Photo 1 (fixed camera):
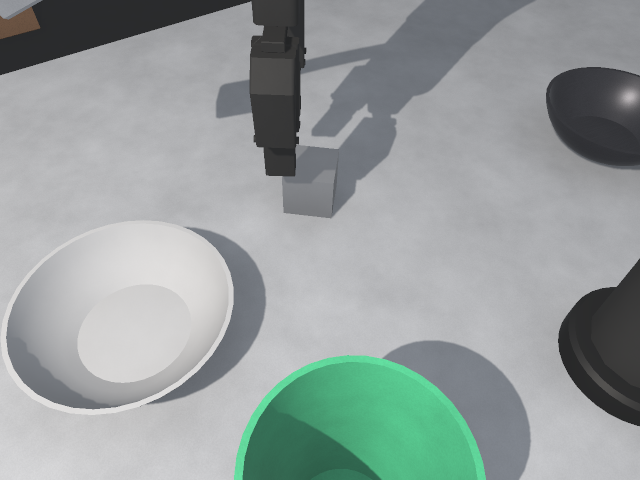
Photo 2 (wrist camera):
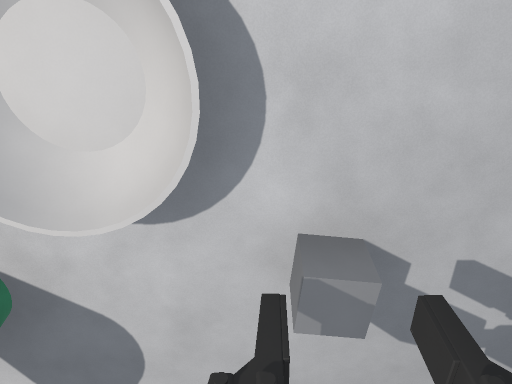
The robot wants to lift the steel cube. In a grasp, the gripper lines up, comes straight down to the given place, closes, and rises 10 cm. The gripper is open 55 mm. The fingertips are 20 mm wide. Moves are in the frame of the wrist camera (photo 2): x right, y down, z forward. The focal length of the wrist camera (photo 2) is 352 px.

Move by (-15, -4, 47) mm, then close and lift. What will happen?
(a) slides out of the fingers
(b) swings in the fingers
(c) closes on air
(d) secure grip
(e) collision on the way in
e
